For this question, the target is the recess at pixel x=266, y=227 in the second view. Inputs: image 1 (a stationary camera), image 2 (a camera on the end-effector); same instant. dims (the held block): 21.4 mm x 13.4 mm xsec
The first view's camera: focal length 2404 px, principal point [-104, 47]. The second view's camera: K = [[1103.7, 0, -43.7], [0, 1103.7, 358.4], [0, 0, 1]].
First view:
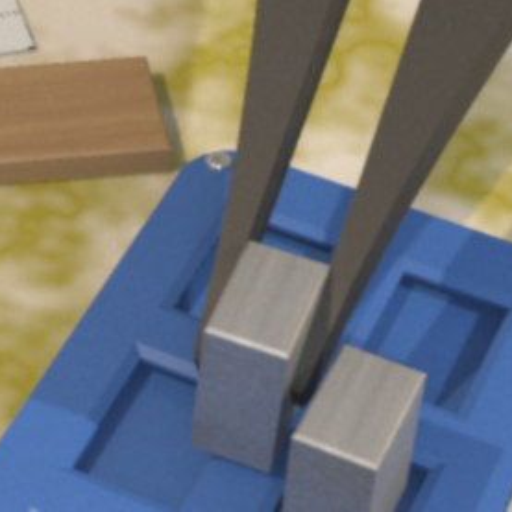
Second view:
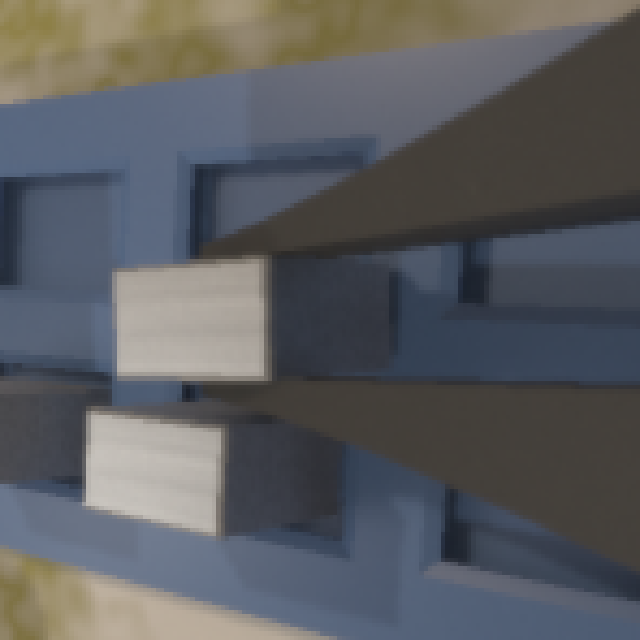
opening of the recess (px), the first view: [159, 428]
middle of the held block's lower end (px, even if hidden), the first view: [250, 414]
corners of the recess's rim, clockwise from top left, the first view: [141, 353], [246, 393], [179, 508], [71, 464]
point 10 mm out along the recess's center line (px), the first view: [162, 387]
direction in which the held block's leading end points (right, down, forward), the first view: [0.00, 0.75, 0.66]
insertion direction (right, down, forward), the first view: [0.02, 0.76, 0.65]
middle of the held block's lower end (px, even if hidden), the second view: [314, 318]
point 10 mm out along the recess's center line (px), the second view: [225, 222]
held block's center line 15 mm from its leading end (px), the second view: [251, 319]
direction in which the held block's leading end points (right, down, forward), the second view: [0.74, -0.04, 0.68]
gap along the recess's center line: 0.0012 m
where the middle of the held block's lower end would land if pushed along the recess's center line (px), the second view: [318, 318]
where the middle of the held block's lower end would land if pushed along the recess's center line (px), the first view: [249, 419]
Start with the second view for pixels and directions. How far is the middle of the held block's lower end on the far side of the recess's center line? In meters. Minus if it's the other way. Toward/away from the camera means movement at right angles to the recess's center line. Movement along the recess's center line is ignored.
-0.0094
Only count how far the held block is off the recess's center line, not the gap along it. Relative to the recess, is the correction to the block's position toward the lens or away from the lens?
Away from the lens
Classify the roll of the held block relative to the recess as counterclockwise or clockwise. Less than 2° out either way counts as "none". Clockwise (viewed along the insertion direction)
counterclockwise
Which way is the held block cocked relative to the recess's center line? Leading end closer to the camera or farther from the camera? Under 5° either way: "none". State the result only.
none
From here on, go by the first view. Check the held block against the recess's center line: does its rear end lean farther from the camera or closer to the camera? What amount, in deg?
0.5° closer
